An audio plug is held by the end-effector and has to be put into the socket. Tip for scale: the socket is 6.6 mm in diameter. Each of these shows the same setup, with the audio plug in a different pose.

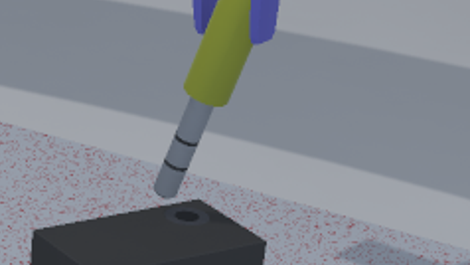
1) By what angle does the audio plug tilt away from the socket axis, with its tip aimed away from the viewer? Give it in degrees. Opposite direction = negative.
7
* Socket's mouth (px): [186, 216]
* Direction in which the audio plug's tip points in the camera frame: [-0.28, 0.74, 0.61]

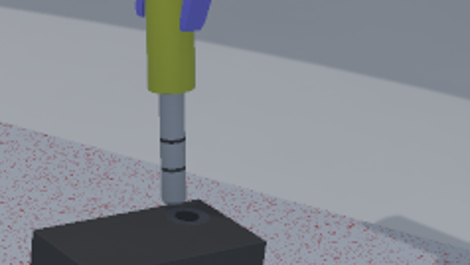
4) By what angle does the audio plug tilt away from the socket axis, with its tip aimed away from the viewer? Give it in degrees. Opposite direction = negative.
-4
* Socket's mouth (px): [186, 216]
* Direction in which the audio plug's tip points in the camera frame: [0.07, 0.90, 0.44]

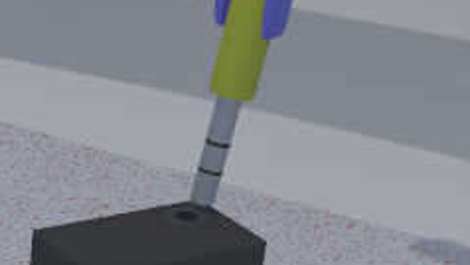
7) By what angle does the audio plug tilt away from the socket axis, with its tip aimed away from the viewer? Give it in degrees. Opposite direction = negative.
-4
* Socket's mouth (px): [186, 216]
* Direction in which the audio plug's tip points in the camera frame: [-0.20, 0.87, 0.46]

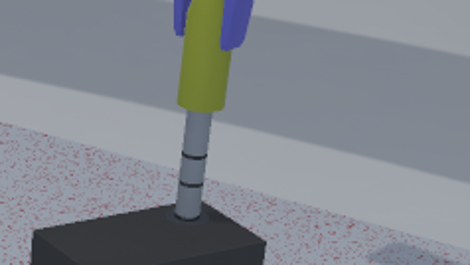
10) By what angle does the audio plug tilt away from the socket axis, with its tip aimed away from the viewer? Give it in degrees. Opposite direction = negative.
0
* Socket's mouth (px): [186, 216]
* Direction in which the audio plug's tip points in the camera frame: [-0.05, 0.86, 0.51]

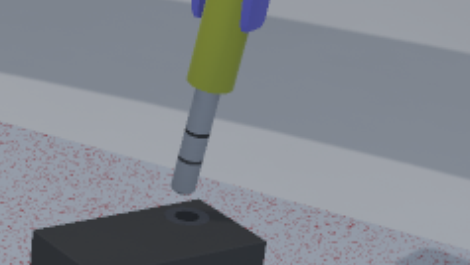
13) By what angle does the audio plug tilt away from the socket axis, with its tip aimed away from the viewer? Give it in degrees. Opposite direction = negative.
4
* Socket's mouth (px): [186, 216]
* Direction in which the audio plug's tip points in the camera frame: [-0.16, 0.80, 0.57]

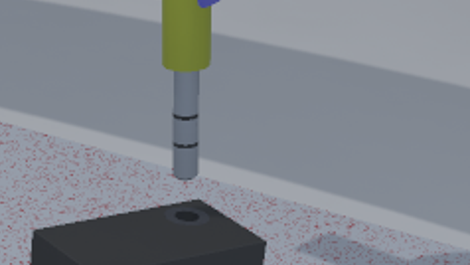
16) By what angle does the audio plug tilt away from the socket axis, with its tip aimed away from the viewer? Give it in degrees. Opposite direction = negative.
1
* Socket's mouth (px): [186, 216]
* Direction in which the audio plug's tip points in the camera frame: [0.05, 0.86, 0.51]

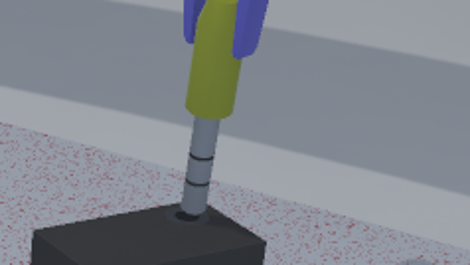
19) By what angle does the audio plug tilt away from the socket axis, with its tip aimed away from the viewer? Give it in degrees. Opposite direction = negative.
10
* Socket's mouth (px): [186, 216]
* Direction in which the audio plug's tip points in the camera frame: [-0.06, 0.76, 0.65]

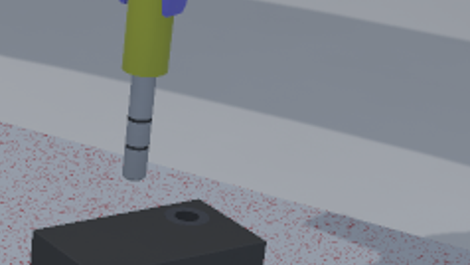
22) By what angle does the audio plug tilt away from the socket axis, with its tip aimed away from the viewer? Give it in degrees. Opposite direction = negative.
1
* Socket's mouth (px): [186, 216]
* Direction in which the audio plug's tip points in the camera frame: [-0.05, 0.85, 0.52]
